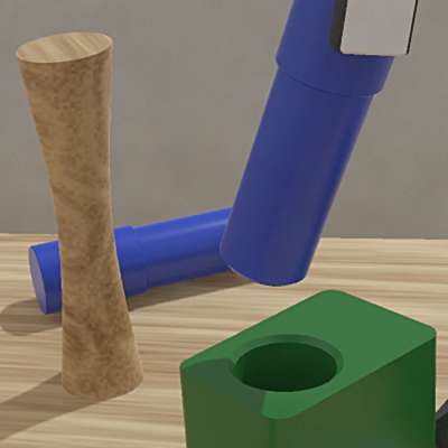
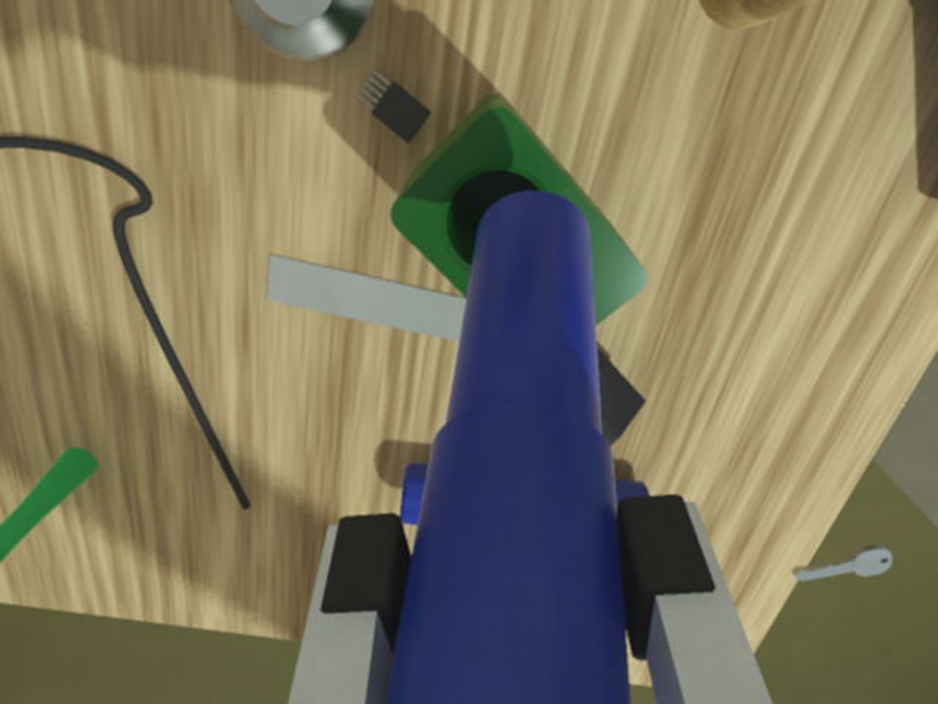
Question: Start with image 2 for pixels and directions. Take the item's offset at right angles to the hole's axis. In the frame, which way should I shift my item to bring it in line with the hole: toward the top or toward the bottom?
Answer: bottom
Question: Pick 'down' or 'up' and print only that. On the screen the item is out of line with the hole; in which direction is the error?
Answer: up
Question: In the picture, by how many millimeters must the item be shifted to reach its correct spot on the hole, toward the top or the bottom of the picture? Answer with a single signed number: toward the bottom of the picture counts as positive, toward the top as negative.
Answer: +5.7 mm
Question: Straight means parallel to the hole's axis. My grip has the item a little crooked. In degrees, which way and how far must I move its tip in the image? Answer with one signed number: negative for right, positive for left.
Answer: 5°
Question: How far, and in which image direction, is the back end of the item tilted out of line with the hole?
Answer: 5° to the left
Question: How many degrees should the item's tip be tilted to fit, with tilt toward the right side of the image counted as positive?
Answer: -5°
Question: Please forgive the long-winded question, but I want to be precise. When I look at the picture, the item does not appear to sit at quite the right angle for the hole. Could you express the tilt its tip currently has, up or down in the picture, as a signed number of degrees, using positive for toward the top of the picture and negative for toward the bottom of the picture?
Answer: +19°
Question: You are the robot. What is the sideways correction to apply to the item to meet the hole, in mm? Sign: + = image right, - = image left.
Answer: -8.2 mm
